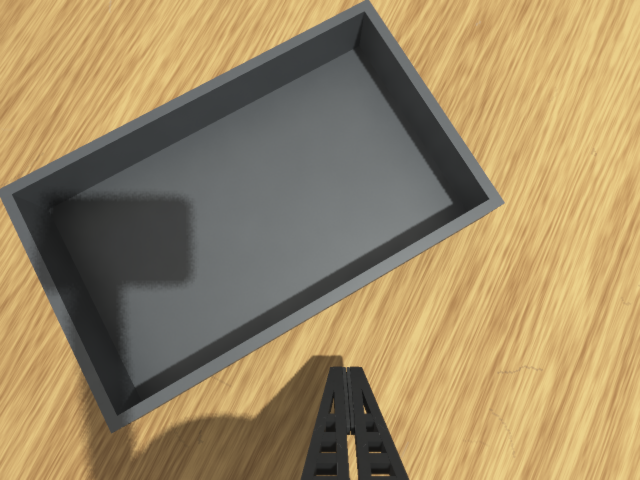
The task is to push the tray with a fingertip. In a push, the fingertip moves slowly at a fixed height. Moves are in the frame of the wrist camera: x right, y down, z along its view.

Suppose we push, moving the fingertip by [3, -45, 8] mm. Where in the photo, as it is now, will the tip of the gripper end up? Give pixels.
[353, 242]

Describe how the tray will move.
It slides, and turns counterclockwise by about 15° (seen from above).
